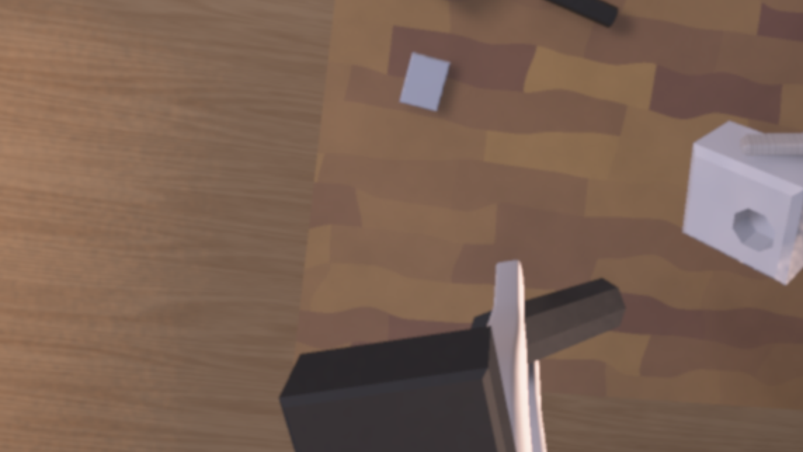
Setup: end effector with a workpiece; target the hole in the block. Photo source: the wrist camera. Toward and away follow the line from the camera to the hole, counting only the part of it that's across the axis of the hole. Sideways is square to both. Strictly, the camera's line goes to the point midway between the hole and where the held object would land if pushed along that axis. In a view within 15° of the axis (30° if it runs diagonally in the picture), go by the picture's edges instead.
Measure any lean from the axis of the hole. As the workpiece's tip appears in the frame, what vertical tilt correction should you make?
Tip tilted up
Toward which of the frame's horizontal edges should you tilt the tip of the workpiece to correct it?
Toward the top edge
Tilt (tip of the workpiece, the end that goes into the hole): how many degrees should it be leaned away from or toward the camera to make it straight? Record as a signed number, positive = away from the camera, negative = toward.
-20°
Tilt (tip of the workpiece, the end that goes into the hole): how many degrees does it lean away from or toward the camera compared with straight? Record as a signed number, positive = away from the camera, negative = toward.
20°
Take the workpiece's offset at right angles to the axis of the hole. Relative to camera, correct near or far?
Near
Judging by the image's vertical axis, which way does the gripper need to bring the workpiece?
Down
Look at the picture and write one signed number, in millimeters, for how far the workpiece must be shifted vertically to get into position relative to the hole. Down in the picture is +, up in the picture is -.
+10 mm
